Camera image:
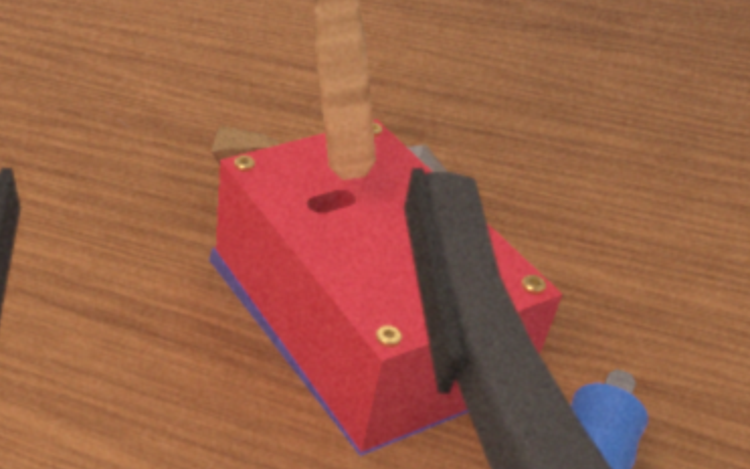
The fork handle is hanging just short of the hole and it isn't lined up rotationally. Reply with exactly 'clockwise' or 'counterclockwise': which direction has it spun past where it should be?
clockwise

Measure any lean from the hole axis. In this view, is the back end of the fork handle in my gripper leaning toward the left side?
Yes

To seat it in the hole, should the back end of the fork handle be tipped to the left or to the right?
right

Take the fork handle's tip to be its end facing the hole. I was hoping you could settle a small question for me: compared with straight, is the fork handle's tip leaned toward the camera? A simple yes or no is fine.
Yes

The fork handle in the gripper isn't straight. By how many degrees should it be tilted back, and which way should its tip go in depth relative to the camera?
6°, tip away from the camera

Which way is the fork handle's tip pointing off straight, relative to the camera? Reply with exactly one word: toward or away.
toward

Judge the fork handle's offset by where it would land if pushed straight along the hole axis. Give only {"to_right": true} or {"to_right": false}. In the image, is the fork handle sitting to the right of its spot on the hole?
{"to_right": true}

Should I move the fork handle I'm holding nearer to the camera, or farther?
I should move it farther.

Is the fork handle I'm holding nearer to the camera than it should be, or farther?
It's nearer than it should be.
